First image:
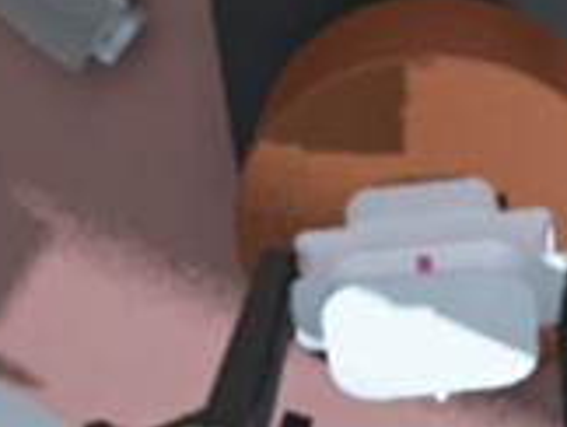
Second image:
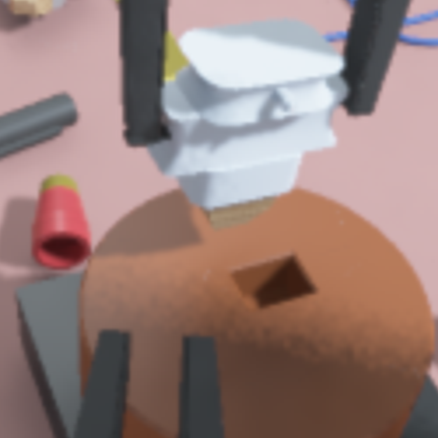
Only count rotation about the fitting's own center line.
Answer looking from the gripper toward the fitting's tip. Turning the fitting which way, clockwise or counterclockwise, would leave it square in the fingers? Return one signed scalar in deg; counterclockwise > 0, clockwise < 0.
-9
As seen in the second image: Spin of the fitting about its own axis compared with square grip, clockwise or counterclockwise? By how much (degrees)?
Counterclockwise, 9 degrees
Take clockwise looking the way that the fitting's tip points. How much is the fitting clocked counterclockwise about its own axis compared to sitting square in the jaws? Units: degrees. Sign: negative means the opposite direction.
9
